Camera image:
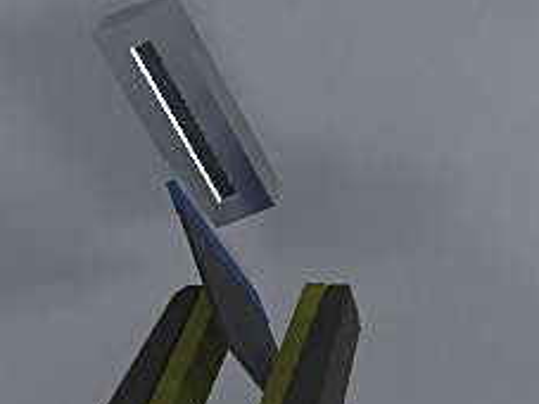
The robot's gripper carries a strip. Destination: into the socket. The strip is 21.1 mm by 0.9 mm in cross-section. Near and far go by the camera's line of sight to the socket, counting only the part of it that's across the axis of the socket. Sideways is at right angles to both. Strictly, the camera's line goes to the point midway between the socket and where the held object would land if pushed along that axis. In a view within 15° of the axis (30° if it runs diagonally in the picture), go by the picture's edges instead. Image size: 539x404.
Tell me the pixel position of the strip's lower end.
(206, 221)
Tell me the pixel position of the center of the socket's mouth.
(186, 124)
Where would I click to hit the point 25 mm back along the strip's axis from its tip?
(256, 354)
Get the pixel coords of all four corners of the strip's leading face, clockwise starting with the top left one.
(160, 164), (167, 160), (249, 274), (243, 278)
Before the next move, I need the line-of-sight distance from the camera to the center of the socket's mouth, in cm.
15.6 cm
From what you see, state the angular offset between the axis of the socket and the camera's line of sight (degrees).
27 degrees
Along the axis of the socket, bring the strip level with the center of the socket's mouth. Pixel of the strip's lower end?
(210, 210)
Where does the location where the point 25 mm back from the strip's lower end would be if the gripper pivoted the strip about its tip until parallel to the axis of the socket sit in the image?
(165, 347)
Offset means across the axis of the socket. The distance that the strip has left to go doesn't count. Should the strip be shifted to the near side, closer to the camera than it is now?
Yes
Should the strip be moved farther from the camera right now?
No
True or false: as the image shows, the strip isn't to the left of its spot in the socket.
True
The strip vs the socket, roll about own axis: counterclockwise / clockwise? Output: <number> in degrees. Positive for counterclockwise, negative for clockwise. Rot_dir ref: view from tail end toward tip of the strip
1
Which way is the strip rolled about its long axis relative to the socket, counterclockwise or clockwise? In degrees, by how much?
counterclockwise, 1 degree
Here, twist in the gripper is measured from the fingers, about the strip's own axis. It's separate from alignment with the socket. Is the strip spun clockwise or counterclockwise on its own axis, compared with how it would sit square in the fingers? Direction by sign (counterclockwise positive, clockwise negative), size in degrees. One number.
14
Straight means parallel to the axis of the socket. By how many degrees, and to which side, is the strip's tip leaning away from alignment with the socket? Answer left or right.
21 degrees, left
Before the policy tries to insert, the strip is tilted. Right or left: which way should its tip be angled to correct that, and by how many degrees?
Right, 21 degrees
